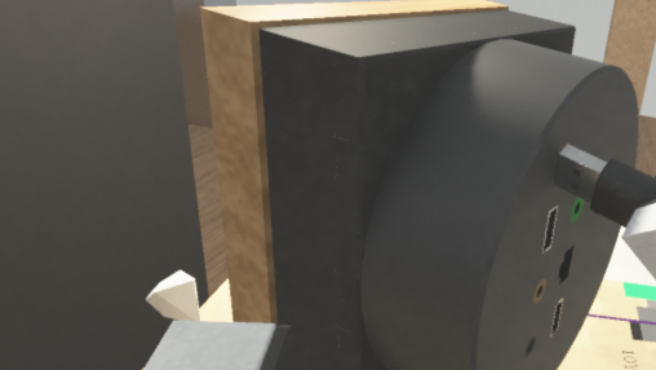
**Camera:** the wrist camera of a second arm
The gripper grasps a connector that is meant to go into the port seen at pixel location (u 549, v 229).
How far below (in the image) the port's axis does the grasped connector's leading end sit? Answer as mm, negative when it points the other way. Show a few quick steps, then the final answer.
Tip at (560, 164), port at (549, 229)
Gap along the axis ≈ 1.1 mm
Pushed straight in, it lands at (556, 163)
Its miss has a component of 64.8 px toward the top of the picture
Scale that way ≈ 3.7 px/mm
Offset = 64.8 / 3.7 = 17.5 mm
Answer: -17.5
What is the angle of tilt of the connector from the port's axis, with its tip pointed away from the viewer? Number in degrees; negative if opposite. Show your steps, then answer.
If it were straight, the connector would be seen about 70° from end-on
It's seen about 75° from end-on
Its tail end leans 75 - 70 = 5° away from the viewer, so its tip points toward the viewer
Answer: -5
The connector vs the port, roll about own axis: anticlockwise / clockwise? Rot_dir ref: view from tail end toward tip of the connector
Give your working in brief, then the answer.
Across its tip, its midline runs from (556, 169) to (564, 159)
Matched to the port, that would run from (556, 166) to (563, 162)
So it's rolled about 23° anticlockwise
Answer: anticlockwise
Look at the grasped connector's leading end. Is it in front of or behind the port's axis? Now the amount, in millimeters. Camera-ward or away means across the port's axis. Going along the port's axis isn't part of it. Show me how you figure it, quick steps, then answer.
Tip at (560, 164), port at (549, 229)
Gap along the axis ≈ 1.1 mm
Pushed straight in, it lands at (556, 163)
Its miss has a component of 14.9 px toward the viewer
Scale that way ≈ 1.27 px/mm
Offset = 14.9 / 1.27 = 11.7 mm
Answer: 11.7 mm in front
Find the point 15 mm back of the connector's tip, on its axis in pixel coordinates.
(611, 189)
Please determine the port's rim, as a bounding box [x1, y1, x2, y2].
[542, 206, 557, 252]
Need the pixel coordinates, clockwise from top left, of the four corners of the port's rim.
(549, 212), (557, 206), (550, 246), (542, 252)
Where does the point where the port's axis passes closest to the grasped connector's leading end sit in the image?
(553, 231)
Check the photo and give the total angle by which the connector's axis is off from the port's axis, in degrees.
9
